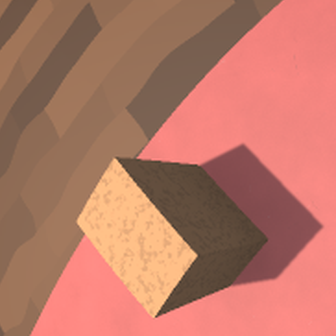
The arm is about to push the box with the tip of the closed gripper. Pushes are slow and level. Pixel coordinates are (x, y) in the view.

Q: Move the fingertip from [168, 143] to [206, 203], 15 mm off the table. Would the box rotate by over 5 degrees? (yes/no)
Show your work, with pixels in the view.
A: In the view, it goes mostly down.
The center of mass is at [177, 230]. Projected to the push's height, it's at [201, 227].
The push's line passes right of the center of mass.
Pushing down, right of the center of mass, turns it clockwise.
Answer: yes
